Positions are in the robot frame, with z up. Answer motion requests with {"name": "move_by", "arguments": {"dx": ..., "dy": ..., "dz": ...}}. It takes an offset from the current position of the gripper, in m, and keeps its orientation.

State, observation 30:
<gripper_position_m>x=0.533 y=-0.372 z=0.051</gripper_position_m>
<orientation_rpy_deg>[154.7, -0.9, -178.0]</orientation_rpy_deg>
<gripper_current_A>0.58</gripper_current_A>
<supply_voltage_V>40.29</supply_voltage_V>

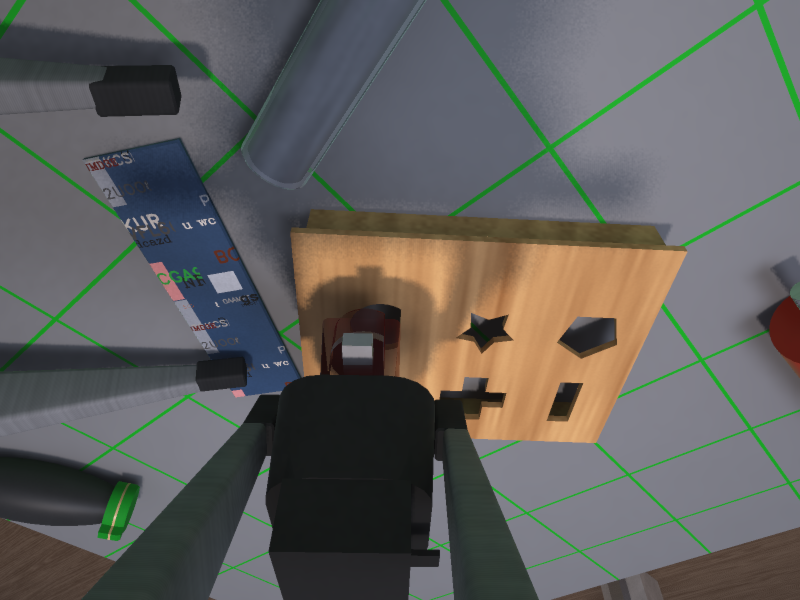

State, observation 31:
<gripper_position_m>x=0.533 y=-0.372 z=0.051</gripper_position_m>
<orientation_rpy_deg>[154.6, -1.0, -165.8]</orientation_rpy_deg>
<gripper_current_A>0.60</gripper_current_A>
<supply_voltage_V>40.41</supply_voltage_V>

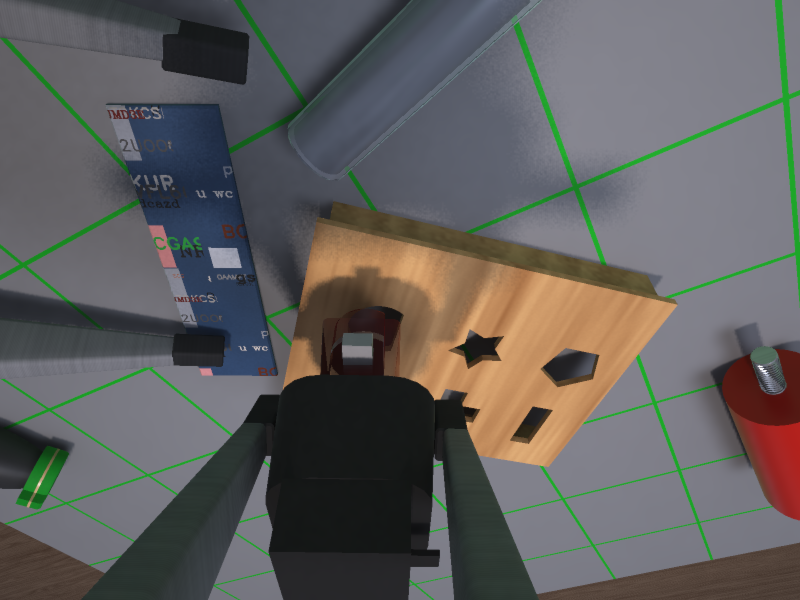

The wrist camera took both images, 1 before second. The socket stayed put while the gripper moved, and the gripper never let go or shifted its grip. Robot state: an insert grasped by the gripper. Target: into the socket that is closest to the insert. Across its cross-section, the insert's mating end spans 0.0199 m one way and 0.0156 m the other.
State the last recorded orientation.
[154.6, -1.0, -165.8]
